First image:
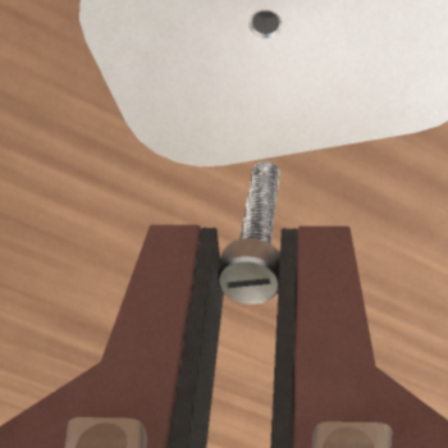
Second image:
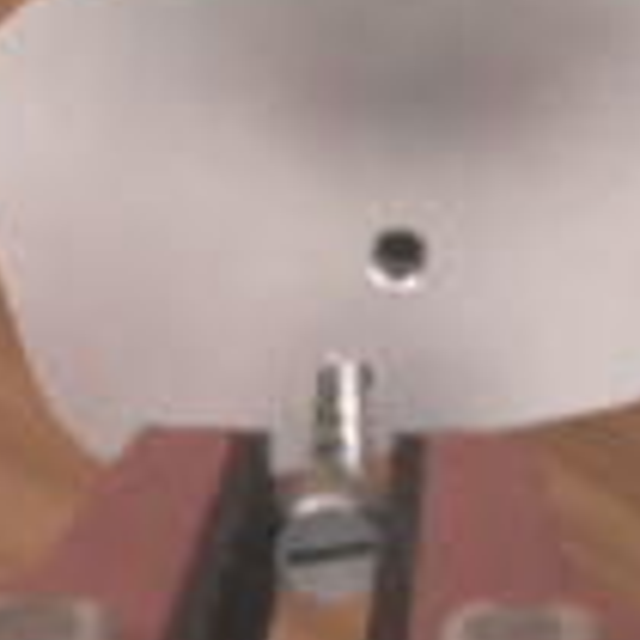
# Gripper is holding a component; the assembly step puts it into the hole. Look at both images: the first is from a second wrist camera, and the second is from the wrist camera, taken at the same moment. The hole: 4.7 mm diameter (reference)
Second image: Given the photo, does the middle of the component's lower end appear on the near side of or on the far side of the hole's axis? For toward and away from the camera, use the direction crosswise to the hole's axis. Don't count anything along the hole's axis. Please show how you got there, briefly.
The second image: leading end at (345, 377), hole at (398, 258)
The first image: leading end at (266, 172), hole at (265, 24)
Let g be the gap along the axis, d the offset away from the second image's camera, and s the offset to the right in the second image
s ≈ -2.2 mm
In the second image it looks 9.0 mm out along the axis: 0.32 g + 0.95 d + 0.02 s = 9.0
In the first image it looks 20.3 mm out along the axis: 0.54 g - 0.84 d - 0.07 s = 20.3
Solving: g = 34.2 mm, d = -2.0 mm
Final answer: Near side

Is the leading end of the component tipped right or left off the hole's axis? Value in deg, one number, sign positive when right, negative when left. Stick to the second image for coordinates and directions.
-4

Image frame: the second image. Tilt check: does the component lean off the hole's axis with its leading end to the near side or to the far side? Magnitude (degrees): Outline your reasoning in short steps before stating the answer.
If it were straight, the component would be seen about 23° from end-on
It's seen about 29° from end-on
Its back end leans 29 - 23 = 6° to the far side, so its leading end points to the near side
Final answer: 6 deg to the near side
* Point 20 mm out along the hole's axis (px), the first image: (258, 96)
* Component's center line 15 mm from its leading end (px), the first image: (254, 244)
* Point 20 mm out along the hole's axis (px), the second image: (384, 337)
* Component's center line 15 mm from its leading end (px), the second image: (336, 492)
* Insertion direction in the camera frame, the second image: [0.00, -0.39, 0.92]
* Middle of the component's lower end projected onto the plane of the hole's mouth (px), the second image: (378, 233)
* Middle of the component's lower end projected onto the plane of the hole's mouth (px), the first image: (276, 35)
